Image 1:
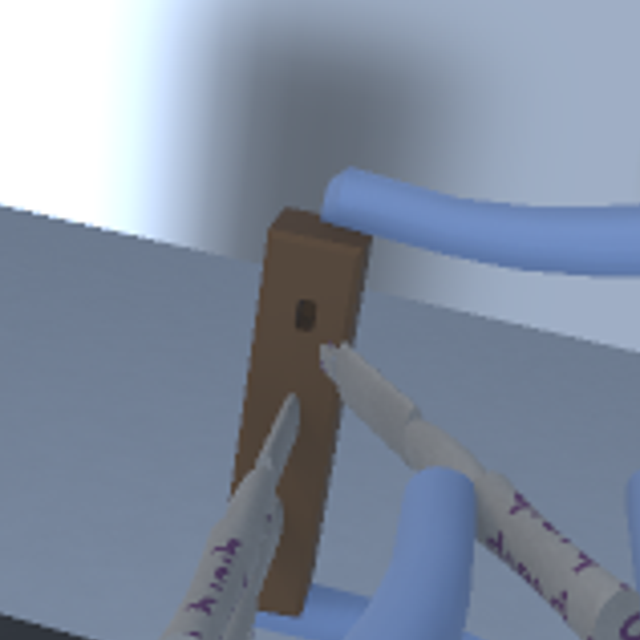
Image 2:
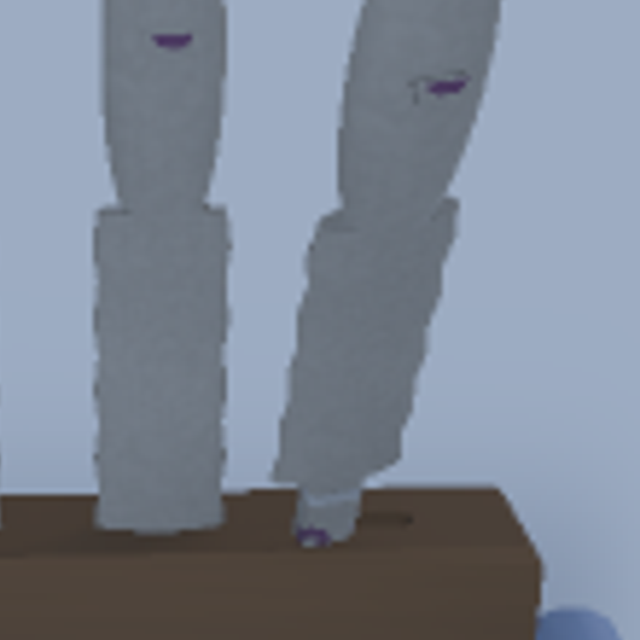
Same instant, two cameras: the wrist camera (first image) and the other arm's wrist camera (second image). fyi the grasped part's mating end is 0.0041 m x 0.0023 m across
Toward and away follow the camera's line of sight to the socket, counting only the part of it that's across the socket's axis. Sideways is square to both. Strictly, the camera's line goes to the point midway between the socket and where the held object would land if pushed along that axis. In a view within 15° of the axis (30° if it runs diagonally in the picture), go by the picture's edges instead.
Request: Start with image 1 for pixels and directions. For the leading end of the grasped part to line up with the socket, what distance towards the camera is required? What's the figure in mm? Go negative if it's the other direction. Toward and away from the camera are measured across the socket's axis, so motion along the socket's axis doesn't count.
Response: +4

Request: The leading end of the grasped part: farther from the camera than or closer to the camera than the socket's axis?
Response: Farther

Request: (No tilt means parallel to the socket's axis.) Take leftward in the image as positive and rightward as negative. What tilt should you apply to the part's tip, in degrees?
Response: -27°

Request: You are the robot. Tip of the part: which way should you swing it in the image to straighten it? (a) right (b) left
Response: a

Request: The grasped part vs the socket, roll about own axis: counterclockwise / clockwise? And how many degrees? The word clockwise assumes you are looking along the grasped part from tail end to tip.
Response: Can't tell exactly from this view: probably between 3° clockwise and 29° counterclockwise. A closer look or another angle would help.

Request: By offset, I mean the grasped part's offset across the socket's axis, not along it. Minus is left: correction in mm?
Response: -5 mm

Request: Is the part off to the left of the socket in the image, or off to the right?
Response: It's off to the right.

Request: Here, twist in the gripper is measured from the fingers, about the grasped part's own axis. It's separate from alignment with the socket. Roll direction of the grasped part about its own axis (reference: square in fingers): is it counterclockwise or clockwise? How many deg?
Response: Can't tell exactly from this view: somewhere between 15° clockwise and 16° counterclockwise. I'd look again from closer, or from another side.
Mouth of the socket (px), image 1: [305, 315]
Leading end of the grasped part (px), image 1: [327, 356]
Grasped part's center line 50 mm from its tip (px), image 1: [493, 511]
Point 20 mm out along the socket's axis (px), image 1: [283, 359]
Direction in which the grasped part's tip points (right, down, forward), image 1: [-0.48, -0.43, 0.76]
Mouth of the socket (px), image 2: [381, 518]
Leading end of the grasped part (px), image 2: [322, 531]
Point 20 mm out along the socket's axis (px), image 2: [399, 244]
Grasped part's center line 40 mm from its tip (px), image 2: [419, 65]
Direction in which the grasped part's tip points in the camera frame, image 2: [-0.05, 0.55, 0.84]
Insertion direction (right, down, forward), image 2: [0.00, 0.88, 0.48]
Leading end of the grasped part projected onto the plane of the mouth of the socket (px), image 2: [322, 541]
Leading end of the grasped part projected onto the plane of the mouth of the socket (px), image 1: [327, 355]
